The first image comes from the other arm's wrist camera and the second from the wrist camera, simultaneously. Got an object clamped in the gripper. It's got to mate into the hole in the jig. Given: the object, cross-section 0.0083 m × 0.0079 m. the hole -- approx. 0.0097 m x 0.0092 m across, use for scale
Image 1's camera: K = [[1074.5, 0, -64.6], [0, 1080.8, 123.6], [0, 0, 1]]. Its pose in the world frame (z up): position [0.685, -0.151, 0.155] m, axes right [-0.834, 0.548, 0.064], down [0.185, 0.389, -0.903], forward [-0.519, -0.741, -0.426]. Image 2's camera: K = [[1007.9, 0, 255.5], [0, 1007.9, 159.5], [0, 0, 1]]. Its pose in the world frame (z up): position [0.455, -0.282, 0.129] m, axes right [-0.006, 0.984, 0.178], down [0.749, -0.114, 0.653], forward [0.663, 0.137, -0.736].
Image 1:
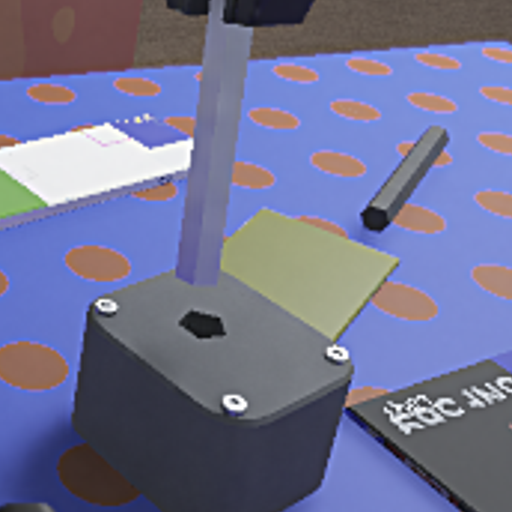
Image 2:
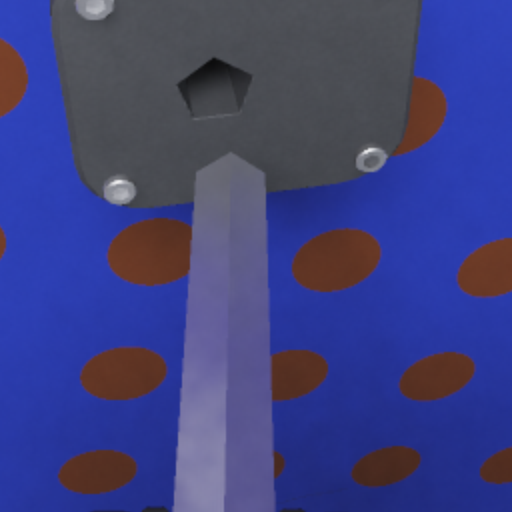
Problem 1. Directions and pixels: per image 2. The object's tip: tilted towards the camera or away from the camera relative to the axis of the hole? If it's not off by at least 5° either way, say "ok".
away
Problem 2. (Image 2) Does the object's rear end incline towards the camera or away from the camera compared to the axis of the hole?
towards
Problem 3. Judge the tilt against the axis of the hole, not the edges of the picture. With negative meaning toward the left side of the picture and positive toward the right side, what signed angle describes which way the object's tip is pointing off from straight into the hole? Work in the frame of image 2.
+8°
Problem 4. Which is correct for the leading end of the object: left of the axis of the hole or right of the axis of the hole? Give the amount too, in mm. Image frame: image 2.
left, 0.9 mm
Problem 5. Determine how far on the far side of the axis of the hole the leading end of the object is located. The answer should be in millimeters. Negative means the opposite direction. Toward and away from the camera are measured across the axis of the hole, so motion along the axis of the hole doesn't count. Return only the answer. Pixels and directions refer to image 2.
4.3
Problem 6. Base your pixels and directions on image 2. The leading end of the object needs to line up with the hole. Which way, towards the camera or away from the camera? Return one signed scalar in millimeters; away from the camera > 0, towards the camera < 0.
-4.3
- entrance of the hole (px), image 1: (202, 324)
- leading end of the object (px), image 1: (196, 278)
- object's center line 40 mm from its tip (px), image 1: (223, 78)
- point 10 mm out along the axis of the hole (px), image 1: (211, 283)
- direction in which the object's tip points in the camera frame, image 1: [-0.07, 0.97, 0.23]
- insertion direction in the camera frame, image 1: [-0.06, 0.90, 0.43]
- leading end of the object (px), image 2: (230, 181)
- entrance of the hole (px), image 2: (215, 91)
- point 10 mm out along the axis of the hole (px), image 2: (228, 141)
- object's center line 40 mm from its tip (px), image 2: (225, 447)
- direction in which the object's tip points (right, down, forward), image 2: [-0.01, -0.57, 0.82]
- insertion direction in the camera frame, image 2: [-0.18, -0.65, 0.74]
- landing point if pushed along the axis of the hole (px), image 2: (215, 118)
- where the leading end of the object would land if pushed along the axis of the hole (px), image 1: (186, 330)
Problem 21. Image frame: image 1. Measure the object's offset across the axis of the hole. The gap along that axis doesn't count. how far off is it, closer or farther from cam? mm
closer, 3.4 mm
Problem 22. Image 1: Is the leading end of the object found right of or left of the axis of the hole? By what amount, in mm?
left, 2.8 mm
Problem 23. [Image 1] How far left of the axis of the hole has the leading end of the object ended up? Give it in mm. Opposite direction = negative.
2.8
